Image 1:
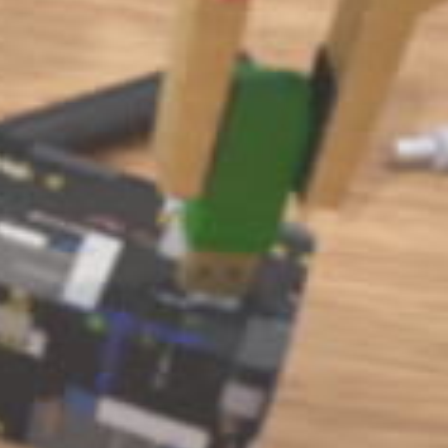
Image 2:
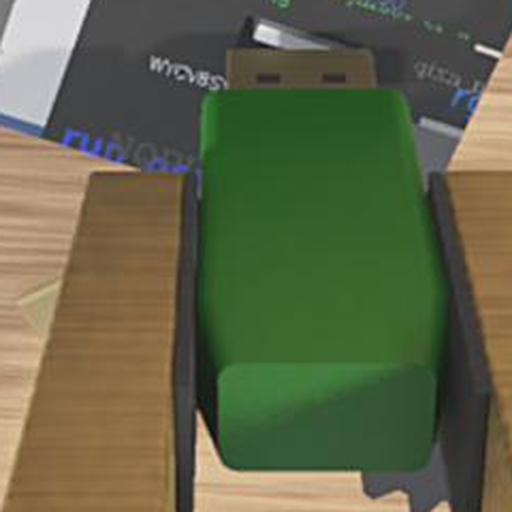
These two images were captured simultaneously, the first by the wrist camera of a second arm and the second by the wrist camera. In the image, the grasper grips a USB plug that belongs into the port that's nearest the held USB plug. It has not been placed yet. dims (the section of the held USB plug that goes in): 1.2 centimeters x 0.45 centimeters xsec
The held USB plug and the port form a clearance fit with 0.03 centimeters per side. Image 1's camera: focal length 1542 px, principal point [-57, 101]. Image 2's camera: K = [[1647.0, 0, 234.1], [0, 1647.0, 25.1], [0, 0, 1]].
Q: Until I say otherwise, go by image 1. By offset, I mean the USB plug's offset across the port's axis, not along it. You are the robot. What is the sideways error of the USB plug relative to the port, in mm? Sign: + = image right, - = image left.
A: -1 mm
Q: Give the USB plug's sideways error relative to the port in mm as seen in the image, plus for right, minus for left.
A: -1 mm
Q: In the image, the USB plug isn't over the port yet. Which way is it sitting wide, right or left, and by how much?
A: Left, 1 mm
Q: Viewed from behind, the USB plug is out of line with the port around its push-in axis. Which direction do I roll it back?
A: Clockwise
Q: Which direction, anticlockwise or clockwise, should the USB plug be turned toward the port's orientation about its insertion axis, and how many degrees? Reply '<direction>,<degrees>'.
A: clockwise,20
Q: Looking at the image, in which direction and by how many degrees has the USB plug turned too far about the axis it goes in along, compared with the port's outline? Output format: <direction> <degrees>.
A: counterclockwise 20
